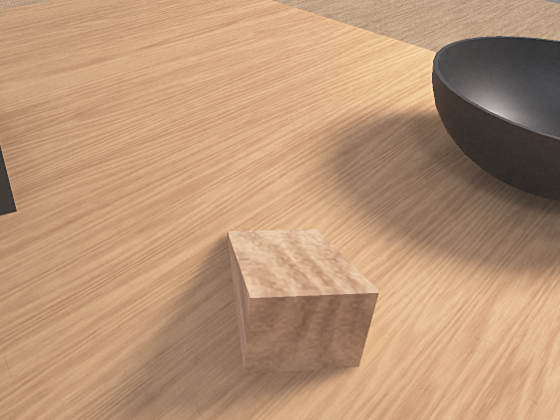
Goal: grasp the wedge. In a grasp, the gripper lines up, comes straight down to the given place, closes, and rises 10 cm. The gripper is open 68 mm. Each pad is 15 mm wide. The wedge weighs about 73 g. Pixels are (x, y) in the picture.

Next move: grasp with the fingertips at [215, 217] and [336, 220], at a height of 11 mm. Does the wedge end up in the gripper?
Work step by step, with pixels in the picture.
Way in: clear.
Between the pads: nothing. They close 4 mm short of it.
Answer: No
